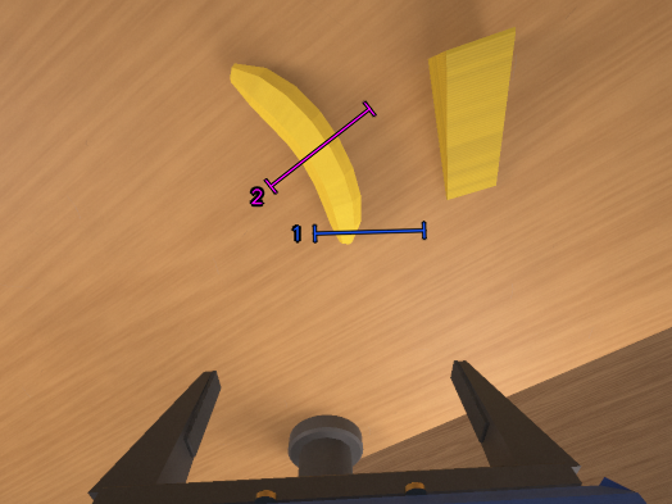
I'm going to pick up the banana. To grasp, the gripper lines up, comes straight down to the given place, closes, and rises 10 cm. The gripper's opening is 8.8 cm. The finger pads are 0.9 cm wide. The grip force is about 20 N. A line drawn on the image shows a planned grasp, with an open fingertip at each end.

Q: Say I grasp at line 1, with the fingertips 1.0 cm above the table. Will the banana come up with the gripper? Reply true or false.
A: false
